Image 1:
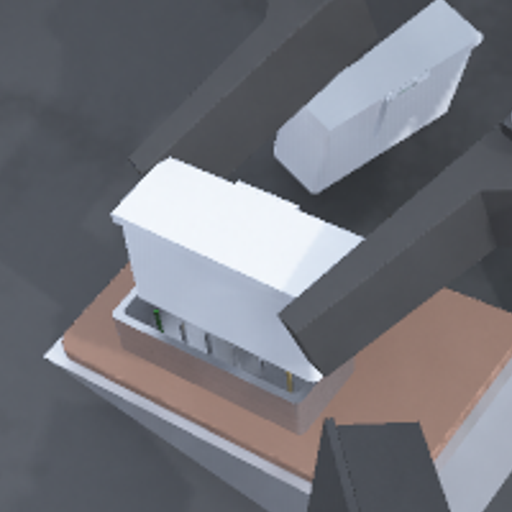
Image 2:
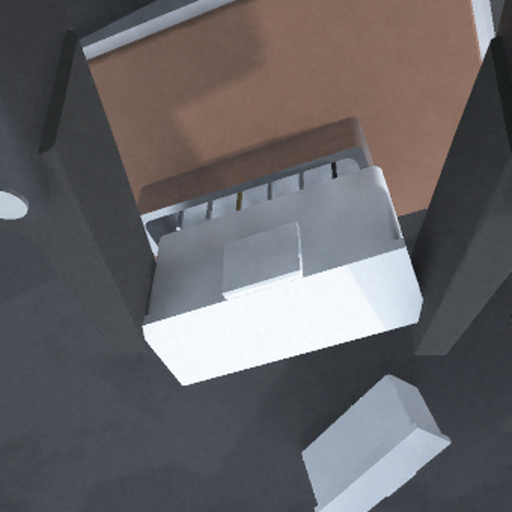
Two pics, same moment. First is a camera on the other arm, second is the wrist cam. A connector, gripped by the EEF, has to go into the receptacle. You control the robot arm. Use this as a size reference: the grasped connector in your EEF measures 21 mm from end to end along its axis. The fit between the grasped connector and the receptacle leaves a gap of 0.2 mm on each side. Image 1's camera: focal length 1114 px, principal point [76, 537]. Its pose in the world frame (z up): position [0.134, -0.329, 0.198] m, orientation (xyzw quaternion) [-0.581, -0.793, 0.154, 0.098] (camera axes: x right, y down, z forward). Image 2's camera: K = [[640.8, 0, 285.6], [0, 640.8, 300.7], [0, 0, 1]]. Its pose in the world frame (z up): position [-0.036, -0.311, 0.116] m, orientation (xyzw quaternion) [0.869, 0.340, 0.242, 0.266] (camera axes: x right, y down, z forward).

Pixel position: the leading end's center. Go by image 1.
[245, 311]

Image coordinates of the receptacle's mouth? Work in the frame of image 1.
[228, 324]

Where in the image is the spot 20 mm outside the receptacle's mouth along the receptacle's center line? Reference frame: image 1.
[215, 246]

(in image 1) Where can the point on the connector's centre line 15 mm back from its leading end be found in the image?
[239, 252]

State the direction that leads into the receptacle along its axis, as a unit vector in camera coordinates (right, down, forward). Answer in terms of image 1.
[0.23, 0.50, 0.84]

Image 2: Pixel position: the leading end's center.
[279, 233]

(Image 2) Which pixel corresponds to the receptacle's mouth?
[260, 223]

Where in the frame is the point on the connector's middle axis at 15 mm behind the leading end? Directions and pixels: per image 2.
[281, 295]

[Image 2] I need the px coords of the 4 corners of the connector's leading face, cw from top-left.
[156, 236], [379, 162], [401, 230], [195, 293]

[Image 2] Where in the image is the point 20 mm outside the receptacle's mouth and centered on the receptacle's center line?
[255, 304]

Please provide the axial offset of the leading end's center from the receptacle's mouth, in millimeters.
5.1

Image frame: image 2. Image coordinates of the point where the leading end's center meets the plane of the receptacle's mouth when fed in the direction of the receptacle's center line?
[279, 214]

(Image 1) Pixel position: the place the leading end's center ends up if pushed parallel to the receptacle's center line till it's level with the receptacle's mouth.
[248, 329]

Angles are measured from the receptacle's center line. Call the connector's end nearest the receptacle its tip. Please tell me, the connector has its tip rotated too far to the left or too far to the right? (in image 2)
Too far to the left.

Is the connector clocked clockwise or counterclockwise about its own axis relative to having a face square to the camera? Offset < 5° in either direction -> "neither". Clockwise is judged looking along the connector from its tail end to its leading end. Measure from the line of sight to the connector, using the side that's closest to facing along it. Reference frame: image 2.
Counterclockwise

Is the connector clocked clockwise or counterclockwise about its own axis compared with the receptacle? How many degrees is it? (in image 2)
0°

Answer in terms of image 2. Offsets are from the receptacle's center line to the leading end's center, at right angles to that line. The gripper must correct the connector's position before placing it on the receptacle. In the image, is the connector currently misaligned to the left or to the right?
To the right

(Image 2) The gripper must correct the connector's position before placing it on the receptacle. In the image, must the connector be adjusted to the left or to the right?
To the left

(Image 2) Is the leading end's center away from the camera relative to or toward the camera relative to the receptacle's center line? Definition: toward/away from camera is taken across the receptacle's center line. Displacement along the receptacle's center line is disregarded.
Toward

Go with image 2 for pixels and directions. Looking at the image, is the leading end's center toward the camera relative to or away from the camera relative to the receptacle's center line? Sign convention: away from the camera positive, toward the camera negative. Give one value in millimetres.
-2.1

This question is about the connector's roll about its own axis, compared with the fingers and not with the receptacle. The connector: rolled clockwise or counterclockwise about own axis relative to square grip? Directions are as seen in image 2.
Counterclockwise

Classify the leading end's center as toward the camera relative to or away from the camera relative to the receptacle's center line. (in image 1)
Toward

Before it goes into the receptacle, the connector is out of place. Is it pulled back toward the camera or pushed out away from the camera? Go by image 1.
Pulled back

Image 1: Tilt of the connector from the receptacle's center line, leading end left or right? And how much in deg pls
2° left
